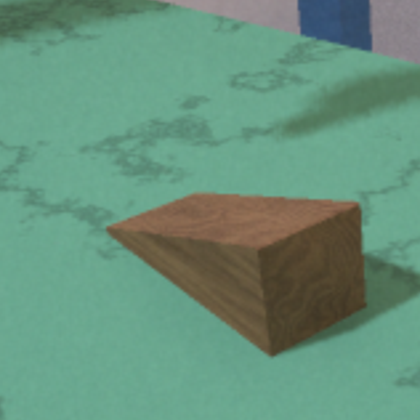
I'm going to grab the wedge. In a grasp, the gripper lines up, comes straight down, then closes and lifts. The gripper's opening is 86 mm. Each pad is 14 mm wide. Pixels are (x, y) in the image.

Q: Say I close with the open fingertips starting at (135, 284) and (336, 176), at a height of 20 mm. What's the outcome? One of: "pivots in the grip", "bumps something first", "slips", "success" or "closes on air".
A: success
